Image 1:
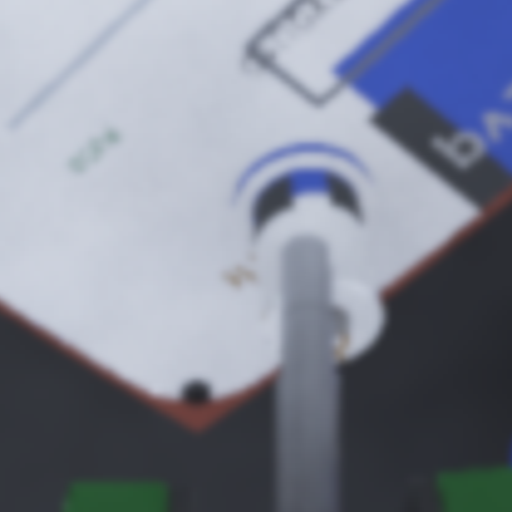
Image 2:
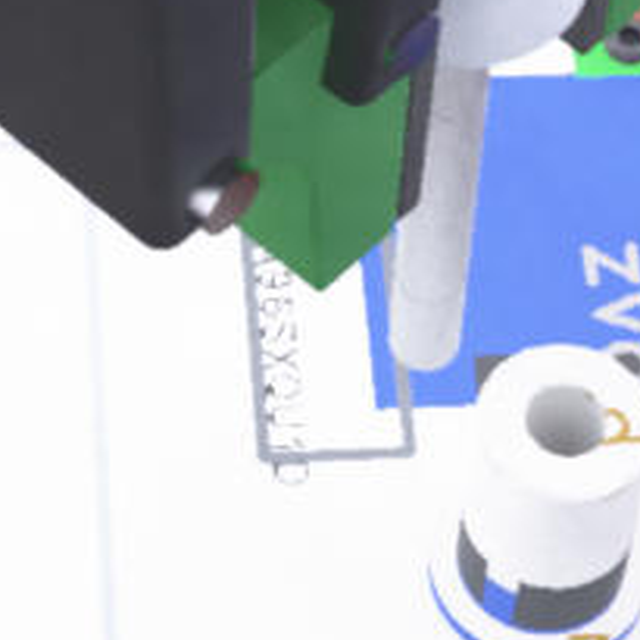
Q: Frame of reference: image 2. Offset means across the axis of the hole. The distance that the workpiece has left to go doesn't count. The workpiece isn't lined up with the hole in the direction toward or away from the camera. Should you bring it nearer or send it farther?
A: Nearer

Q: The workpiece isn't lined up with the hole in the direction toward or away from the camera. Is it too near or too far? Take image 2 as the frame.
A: Too far

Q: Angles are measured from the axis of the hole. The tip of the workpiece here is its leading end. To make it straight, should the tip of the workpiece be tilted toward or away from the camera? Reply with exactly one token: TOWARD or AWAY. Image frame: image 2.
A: TOWARD

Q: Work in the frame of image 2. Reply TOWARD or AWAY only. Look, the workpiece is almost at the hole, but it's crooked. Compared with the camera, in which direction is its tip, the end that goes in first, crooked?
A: AWAY

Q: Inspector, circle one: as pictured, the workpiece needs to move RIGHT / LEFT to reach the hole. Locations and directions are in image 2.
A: Right
